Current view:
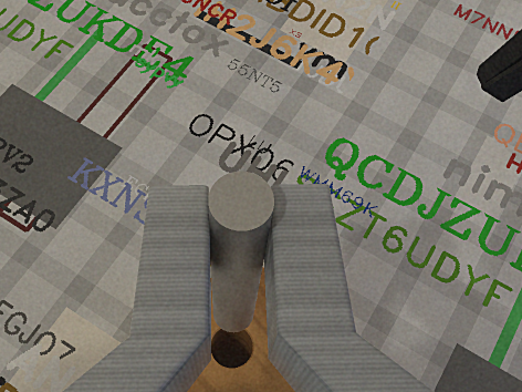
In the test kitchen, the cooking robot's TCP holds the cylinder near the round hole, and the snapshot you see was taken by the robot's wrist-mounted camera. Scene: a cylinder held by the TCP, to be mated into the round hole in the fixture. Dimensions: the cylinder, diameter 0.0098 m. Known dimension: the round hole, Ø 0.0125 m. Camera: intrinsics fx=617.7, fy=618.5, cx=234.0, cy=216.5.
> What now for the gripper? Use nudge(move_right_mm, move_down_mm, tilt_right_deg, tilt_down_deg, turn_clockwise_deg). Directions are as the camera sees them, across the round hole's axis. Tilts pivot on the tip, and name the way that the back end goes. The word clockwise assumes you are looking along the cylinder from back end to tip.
nudge(0.3, 0.3, 0, 0, 0)
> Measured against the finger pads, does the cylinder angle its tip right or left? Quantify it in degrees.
0°
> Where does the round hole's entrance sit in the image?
(231, 346)
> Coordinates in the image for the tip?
(233, 312)
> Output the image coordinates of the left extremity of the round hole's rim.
(210, 346)
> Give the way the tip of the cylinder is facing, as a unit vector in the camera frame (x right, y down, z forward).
[-0.02, 0.41, 0.91]
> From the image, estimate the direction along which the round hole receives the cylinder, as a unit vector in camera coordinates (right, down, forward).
[-0.02, 0.41, 0.91]
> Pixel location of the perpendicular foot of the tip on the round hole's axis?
(234, 313)
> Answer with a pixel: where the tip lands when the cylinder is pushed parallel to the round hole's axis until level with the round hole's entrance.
(230, 345)
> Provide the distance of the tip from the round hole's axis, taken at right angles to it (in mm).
0.4
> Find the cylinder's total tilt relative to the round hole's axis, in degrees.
0
